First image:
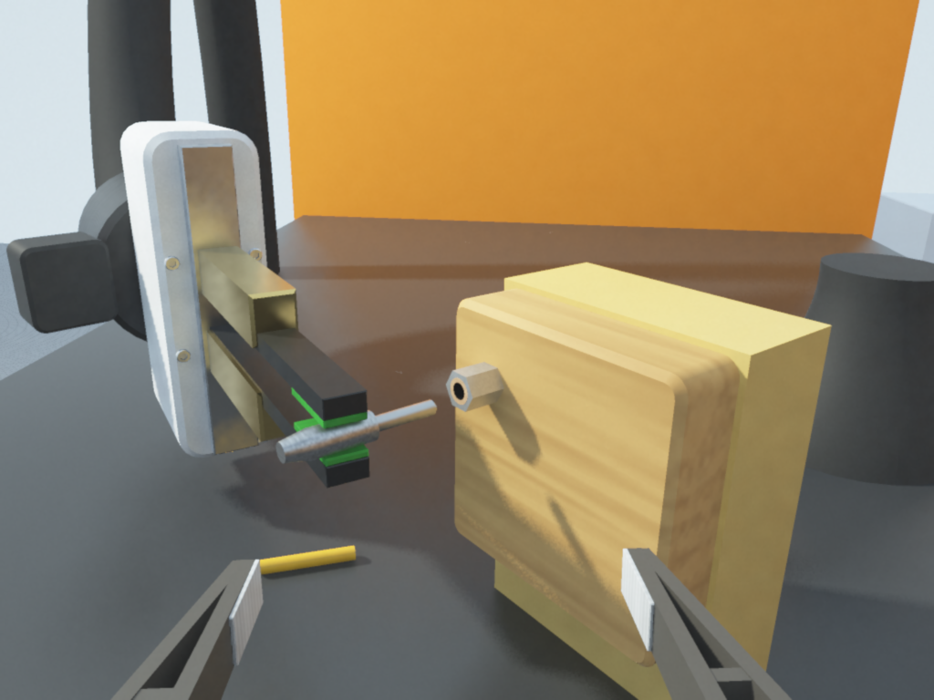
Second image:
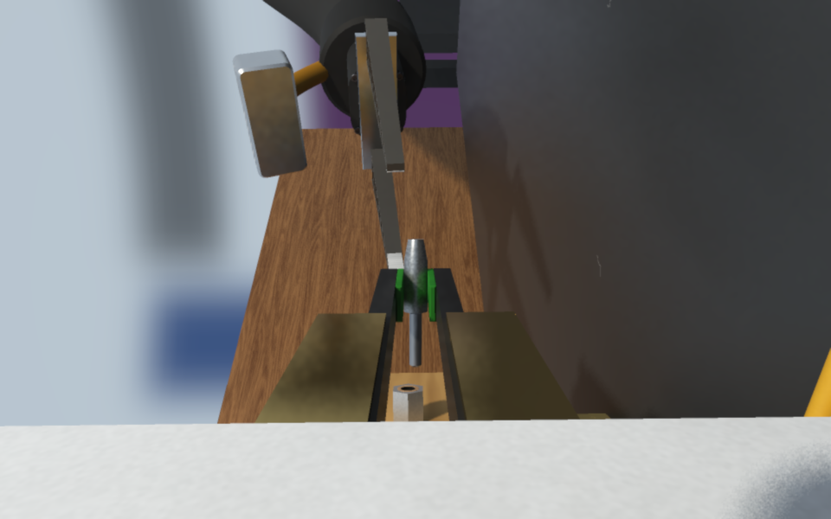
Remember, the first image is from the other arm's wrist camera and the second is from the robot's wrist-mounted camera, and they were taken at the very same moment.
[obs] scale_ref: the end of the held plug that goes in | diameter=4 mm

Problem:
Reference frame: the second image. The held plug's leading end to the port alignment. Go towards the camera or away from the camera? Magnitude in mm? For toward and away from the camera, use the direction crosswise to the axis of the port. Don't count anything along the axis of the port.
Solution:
0.7 mm away
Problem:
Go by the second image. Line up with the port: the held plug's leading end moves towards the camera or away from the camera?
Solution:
away
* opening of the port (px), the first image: (458, 391)
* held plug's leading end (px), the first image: (433, 406)
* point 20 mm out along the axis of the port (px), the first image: (393, 410)
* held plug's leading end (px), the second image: (415, 366)
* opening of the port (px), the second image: (408, 388)
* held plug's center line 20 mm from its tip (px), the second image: (415, 305)
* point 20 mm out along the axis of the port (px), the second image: (407, 327)
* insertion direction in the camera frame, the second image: [0.01, 1.00, 0.06]
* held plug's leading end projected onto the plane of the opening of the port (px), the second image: (415, 389)
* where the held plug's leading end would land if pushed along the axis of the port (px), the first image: (457, 399)
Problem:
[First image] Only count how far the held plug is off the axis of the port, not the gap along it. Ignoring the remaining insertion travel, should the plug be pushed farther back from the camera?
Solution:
No.
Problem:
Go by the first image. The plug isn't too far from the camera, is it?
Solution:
Yes, it is.
